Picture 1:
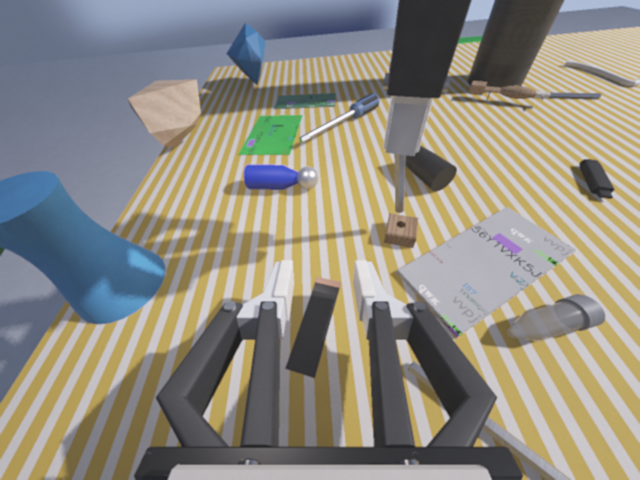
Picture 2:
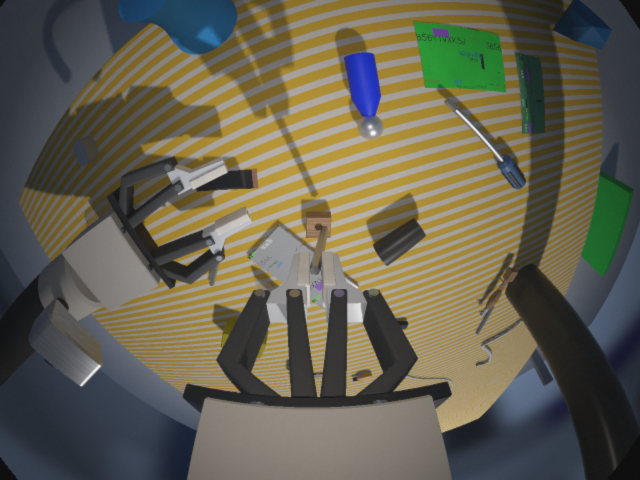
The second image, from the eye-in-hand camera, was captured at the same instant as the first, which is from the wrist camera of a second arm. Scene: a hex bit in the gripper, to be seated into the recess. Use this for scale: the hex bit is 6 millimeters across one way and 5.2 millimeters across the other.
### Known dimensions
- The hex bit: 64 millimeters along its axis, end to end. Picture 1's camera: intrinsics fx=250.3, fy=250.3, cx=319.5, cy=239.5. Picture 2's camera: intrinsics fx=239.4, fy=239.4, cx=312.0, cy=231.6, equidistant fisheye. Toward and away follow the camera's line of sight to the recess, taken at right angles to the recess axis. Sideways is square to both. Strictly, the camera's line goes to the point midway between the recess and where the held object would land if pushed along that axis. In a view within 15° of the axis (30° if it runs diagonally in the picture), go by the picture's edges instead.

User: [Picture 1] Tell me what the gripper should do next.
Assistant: Tilt the hex bit's back end 8.5° to the right and 8.2° away from the viewer, pivoting on its tip. Twist it 2.9° anticlockwise, as seen from its back end. Shift the hex bit 3.1 mm to the right and 4.3 mm toward the viewer. Then push it straight in.
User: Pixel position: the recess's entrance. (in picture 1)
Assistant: (401, 224)
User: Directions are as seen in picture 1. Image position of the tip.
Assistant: (399, 210)
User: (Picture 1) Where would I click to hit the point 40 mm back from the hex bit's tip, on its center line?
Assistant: (399, 161)
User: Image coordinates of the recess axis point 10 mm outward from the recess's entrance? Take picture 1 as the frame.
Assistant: (403, 213)
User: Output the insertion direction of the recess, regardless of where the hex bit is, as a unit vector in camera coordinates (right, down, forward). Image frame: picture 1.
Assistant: [0.06, 0.63, 0.77]
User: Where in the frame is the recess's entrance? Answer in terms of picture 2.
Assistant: (318, 227)
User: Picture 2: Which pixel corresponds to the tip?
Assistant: (324, 228)
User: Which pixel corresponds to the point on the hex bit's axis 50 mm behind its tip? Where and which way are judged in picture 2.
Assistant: (317, 258)
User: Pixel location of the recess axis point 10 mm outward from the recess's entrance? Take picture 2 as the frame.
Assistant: (318, 233)
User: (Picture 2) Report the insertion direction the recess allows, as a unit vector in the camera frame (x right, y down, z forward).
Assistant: [0.00, -0.50, 0.87]
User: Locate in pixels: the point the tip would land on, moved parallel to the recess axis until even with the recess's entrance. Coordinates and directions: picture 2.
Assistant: (324, 223)
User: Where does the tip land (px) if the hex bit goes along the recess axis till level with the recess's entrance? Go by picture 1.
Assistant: (397, 219)
